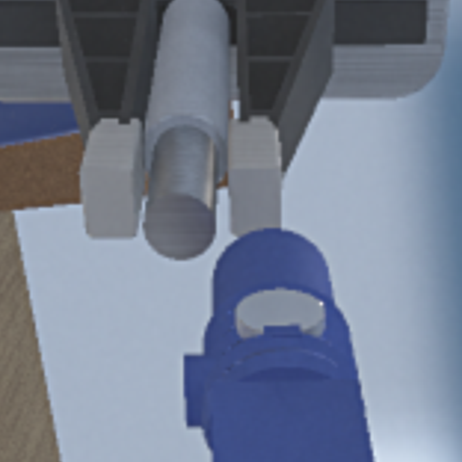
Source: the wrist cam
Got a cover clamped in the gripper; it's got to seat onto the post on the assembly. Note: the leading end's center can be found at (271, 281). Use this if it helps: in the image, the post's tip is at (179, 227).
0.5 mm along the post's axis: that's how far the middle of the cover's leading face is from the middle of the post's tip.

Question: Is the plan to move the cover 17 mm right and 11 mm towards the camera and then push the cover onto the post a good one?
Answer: No. That move goes the wrong way. Move the cover 17 mm left and 11 mm towards the camera. Then slide it straight on.
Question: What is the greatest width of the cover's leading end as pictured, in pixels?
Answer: 117
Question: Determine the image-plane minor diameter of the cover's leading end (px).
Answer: 104
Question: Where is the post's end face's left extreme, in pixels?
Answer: (142, 227)
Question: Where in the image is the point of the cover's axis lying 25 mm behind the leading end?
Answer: (277, 349)
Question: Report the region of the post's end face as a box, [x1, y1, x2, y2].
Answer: [142, 193, 216, 260]
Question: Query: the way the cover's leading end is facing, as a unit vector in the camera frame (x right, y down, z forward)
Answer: [-0.05, -0.58, 0.81]
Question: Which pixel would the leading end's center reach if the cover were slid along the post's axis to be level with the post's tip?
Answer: (270, 280)
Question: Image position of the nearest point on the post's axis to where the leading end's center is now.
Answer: (179, 228)
